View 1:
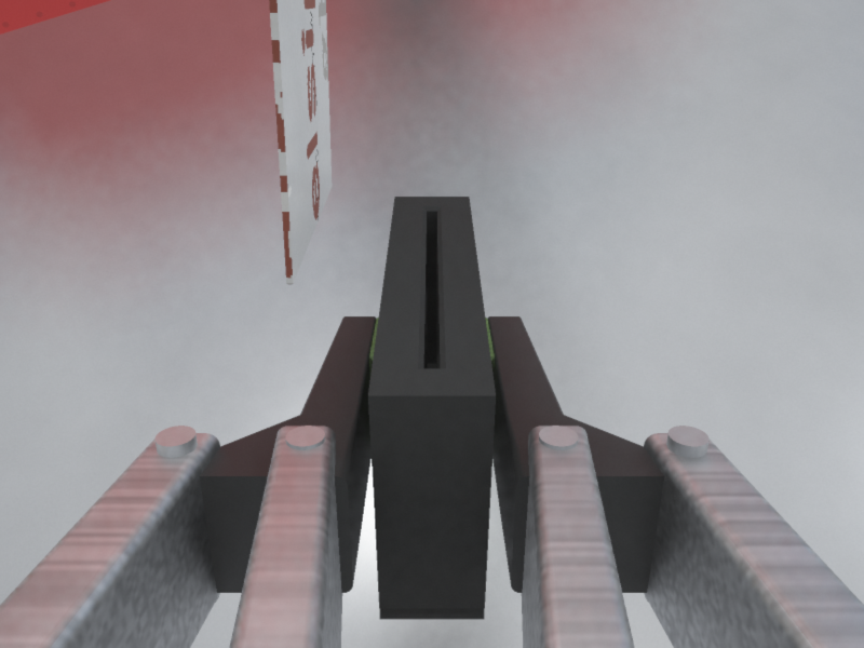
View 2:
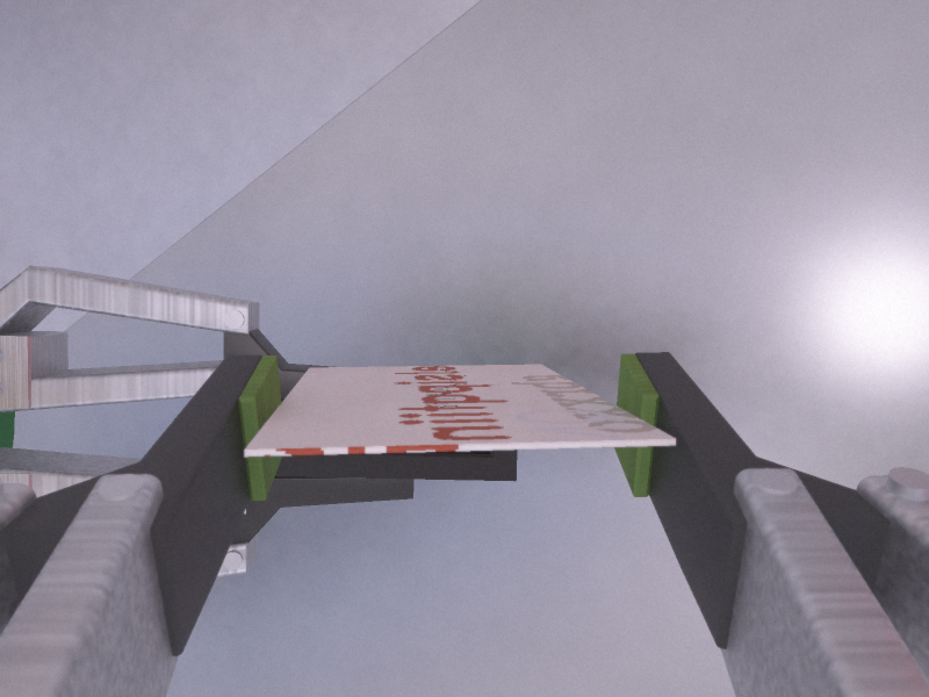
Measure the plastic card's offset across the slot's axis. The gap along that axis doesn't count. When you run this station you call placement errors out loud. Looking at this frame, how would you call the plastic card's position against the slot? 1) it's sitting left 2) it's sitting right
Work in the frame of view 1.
1
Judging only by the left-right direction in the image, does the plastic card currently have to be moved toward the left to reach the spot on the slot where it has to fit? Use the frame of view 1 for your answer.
No
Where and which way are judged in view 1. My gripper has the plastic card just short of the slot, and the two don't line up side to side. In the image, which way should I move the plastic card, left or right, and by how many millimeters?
Right, 18.5 mm
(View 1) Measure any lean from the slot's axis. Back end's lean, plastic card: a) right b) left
a
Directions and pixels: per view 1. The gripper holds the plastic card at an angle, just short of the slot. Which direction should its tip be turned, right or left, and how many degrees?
Right, 2 degrees
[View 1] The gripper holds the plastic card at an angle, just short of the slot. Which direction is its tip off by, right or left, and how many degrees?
Left, 2 degrees
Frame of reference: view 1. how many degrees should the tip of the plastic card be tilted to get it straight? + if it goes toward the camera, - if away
-5°
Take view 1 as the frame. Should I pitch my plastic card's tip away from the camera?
Yes.
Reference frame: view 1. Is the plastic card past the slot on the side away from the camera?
Yes
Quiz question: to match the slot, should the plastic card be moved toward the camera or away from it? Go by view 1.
Toward it
